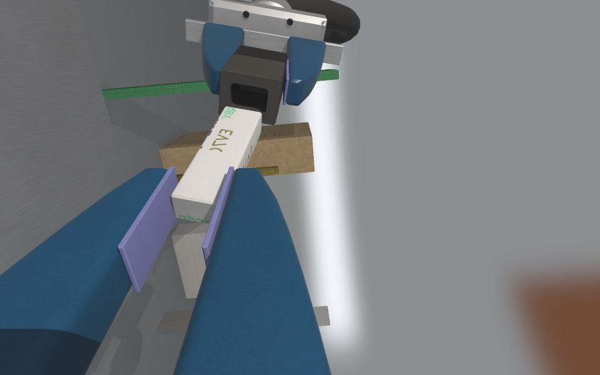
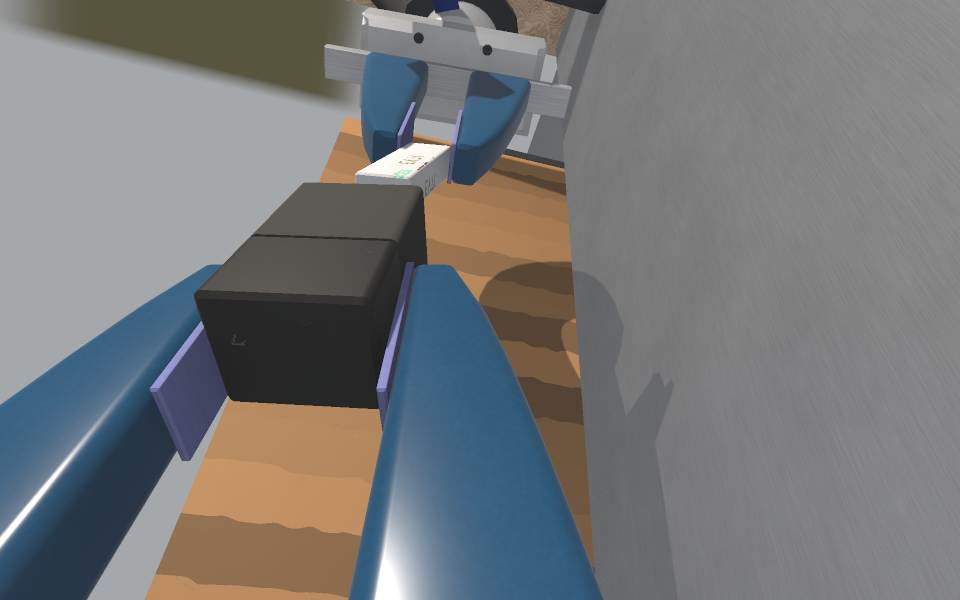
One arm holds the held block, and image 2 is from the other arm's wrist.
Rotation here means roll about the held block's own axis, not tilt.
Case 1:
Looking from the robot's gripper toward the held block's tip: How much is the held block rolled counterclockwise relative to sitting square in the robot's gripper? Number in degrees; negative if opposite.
-6
